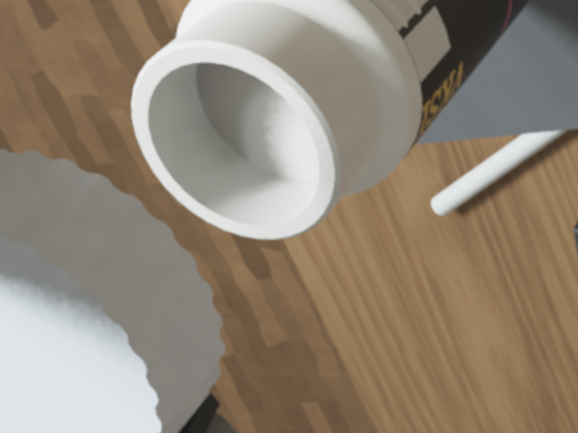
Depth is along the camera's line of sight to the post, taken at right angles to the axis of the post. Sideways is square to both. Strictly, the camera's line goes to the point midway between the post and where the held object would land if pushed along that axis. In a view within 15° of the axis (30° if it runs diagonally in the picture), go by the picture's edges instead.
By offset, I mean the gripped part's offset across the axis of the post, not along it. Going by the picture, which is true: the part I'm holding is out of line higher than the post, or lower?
higher
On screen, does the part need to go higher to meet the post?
No
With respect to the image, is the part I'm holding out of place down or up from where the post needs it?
up
